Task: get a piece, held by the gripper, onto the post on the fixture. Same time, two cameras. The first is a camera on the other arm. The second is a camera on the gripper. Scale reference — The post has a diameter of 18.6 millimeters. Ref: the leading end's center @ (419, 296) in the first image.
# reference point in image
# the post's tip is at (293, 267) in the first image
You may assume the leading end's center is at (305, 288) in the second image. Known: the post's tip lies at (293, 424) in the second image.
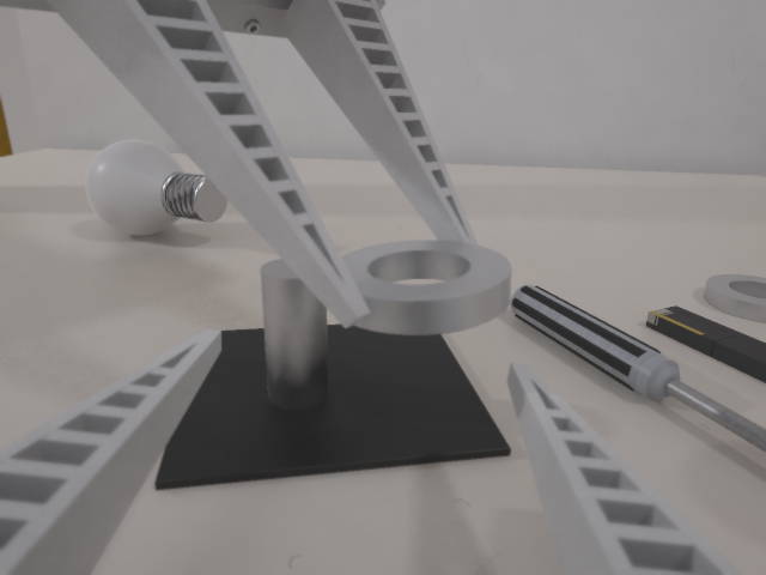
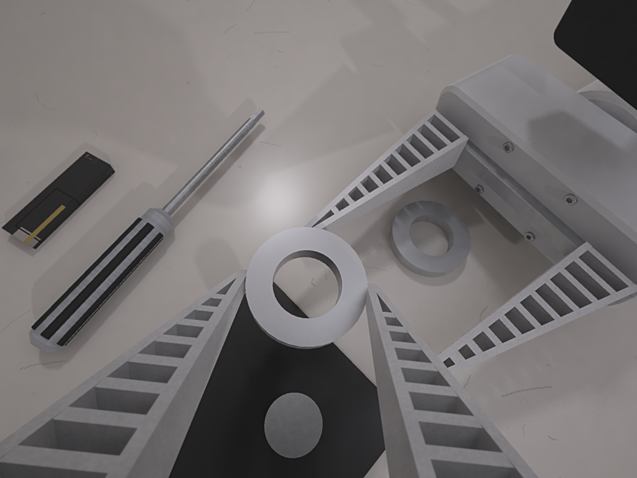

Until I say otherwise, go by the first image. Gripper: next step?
Swing the piece's rear end 4° right, pivoting on its leading end. Shift the piece 33 mm left and 30 mm away from the camera. Then slide it straight on.
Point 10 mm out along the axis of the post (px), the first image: (292, 233)
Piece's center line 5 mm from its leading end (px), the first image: (418, 276)
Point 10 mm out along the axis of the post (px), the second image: (294, 425)
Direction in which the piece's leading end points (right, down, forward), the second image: [-0.12, 0.37, 0.92]
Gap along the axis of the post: 3 mm
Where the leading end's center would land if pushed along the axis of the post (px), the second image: (305, 291)
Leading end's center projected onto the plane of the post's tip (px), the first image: (418, 308)
